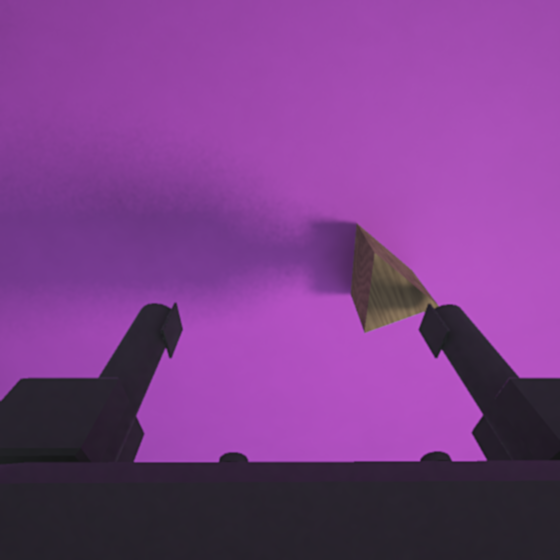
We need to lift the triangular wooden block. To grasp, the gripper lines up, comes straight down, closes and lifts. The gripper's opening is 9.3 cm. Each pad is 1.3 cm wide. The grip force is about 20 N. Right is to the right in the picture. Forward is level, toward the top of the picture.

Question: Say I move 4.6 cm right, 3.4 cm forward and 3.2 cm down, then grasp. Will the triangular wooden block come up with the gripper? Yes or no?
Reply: No

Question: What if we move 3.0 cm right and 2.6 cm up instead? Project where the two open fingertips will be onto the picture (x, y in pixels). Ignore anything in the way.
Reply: (254, 371) and (554, 371)

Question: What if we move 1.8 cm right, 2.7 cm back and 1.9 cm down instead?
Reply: (239, 331) and (428, 332)

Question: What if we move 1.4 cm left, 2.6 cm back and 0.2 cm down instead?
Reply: (160, 358) and (371, 358)

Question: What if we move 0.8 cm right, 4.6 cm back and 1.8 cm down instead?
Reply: (222, 360) and (398, 360)

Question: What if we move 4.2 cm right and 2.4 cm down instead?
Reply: (289, 280) and (492, 281)

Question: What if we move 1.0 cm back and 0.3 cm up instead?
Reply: (183, 342) and (419, 342)
